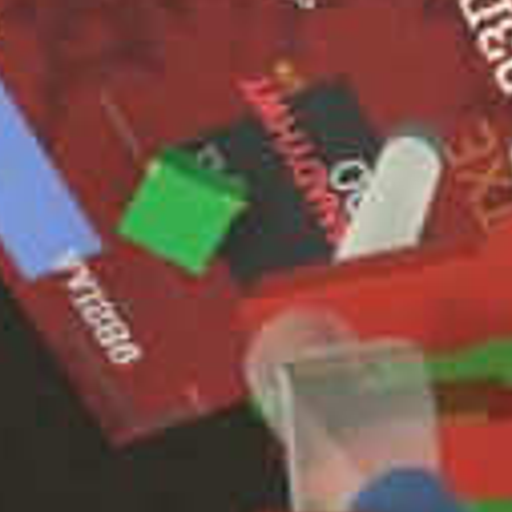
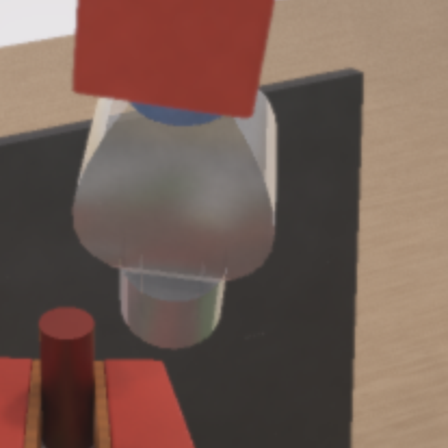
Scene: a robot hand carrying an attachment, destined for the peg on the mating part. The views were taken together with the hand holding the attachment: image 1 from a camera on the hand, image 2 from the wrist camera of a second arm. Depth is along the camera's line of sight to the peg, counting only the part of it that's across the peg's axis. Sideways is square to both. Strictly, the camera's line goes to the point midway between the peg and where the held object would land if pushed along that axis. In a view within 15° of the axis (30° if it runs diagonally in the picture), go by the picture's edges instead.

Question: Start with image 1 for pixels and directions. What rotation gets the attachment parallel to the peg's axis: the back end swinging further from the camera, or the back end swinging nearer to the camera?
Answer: further
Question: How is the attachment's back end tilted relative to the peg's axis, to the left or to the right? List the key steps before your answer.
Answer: Leading end at (301, 358)
30 mm back along its center line: (378, 484)
If it were straight, that would be at (236, 508)
The difference has a component of 122.5 px to the right
At about 10.9 px/mm, that's 122.5 / 10.9 = 11.2 mm
Its back end leans asin(11.2 / 30) = 22° that way, so its leading end points to the left
Answer: right
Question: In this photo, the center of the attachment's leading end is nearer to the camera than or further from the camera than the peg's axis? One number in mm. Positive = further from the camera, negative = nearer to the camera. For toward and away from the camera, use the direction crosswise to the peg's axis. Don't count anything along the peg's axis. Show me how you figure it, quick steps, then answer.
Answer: Image 1: leading end at (301, 358), peg at (302, 442)
Image 2: leading end at (170, 305), peg at (66, 322)
Let g be the gap along the axis, d the offset away from image 1's camera, and s the offset to the right in image 1
s ≈ -3.7 mm
In image 1 it looks -8.5 mm out along the axis: 0.53 g + 0.85 d + 0.02 s = -8.5
In image 2 it looks 2.0 mm out along the axis: 0.83 g + 0.34 d - 0.45 s = 2.0
Solving: g = 6.0 mm, d = -13.7 mm
Answer: -13.7
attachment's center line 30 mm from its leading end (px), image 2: (179, 139)
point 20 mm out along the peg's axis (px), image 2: (64, 188)
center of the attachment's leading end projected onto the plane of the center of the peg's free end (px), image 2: (168, 344)
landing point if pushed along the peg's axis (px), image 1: (311, 335)
